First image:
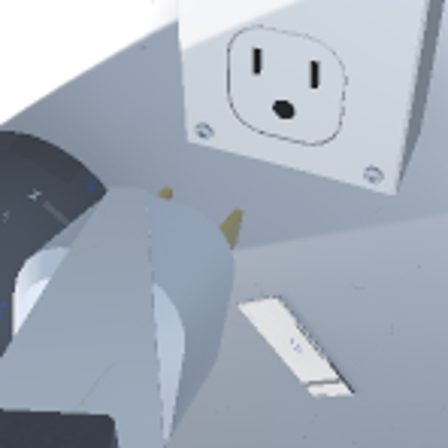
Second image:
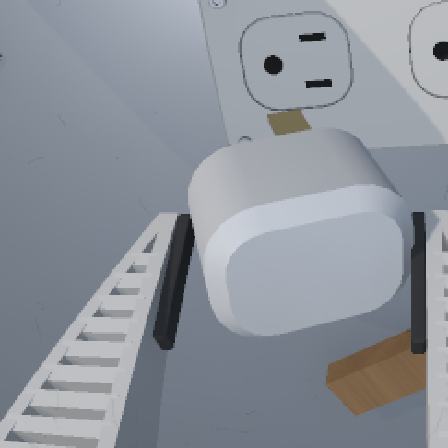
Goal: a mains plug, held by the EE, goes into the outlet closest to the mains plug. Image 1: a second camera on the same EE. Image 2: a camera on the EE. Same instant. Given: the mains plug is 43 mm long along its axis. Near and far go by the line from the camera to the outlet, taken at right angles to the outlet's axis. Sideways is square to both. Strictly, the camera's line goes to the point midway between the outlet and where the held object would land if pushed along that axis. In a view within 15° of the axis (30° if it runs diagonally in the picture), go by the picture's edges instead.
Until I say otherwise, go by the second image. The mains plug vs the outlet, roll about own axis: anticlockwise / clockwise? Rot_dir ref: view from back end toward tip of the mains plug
clockwise
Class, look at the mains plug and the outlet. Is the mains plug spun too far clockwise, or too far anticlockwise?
clockwise
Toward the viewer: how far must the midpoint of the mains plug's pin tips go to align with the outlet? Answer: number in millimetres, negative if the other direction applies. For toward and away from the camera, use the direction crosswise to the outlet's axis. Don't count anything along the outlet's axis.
0.9
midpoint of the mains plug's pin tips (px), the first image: (196, 240)
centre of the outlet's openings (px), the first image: (284, 87)
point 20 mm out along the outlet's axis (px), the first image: (249, 143)
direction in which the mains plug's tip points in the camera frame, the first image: [0.28, -0.52, 0.81]
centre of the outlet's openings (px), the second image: (295, 62)
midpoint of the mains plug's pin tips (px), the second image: (260, 148)
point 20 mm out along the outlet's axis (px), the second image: (282, 91)
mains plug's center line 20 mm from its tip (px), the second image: (282, 198)
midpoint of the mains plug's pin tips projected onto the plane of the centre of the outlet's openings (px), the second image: (296, 66)
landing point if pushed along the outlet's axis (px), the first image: (289, 89)
